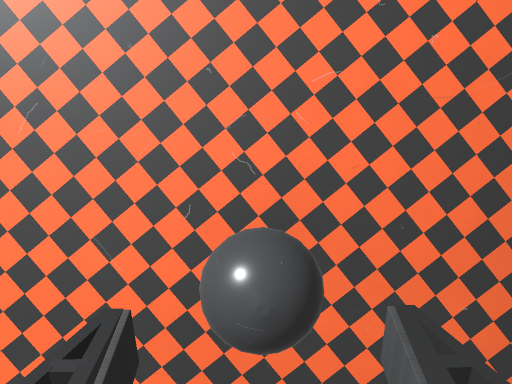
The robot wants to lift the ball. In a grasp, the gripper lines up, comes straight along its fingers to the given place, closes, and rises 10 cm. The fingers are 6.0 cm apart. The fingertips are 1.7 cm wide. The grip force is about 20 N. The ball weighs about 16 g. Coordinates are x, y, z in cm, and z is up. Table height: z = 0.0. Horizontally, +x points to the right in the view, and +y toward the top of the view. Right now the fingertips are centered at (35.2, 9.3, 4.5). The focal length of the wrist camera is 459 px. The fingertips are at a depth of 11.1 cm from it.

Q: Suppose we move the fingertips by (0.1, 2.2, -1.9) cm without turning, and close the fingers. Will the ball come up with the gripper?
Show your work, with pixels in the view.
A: Open fingertips: (154, 232) and (370, 229)
Their height above the table: 2.6 cm
Way in: clear.
The fingers overlap it by 1.3 cm from their tips.
They meet a corner or a slope.
That's too steep for friction to hold.
Answer: No
